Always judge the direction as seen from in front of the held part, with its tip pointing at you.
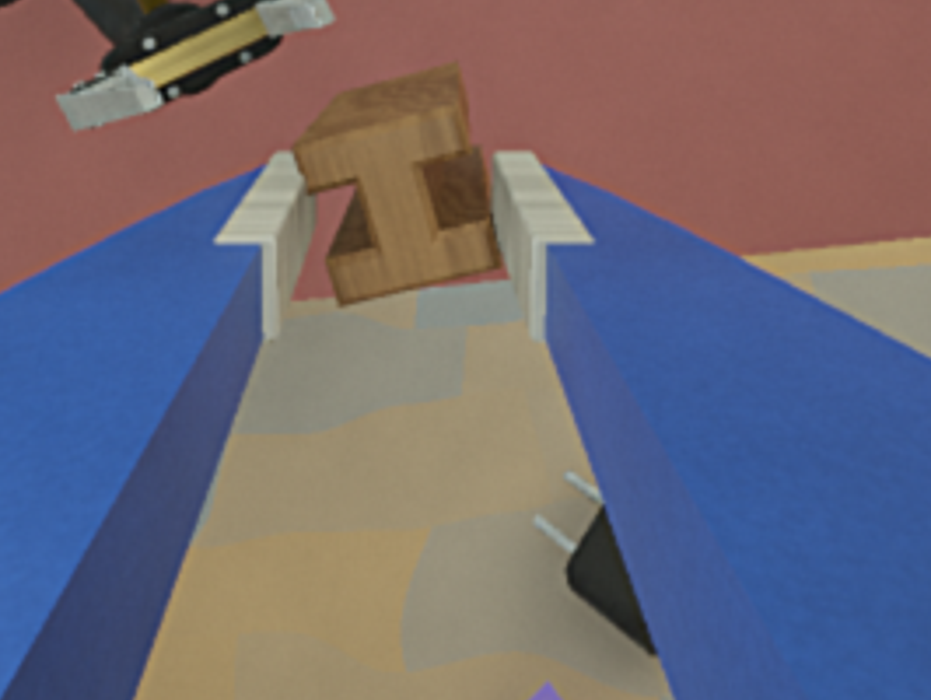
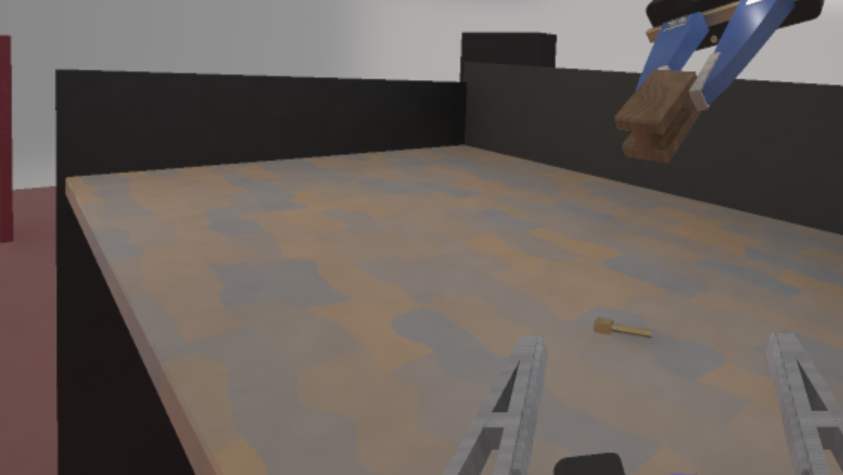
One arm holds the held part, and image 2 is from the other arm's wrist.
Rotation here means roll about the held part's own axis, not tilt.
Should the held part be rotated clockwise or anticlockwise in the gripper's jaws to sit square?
Anticlockwise
